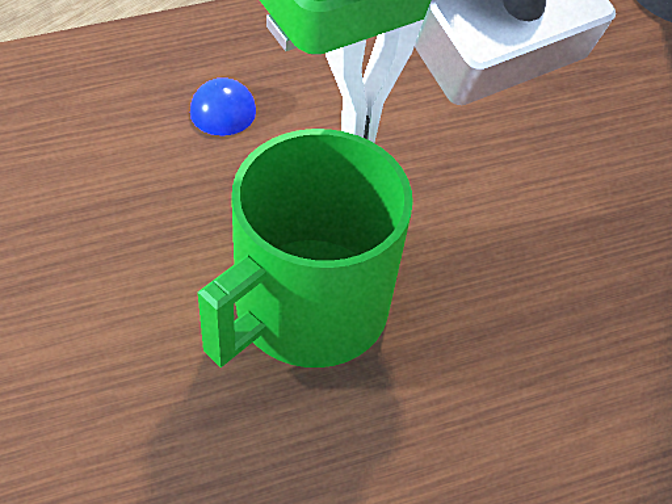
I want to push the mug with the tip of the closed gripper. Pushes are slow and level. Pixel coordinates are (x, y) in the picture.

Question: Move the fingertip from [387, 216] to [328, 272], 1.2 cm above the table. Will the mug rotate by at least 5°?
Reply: No
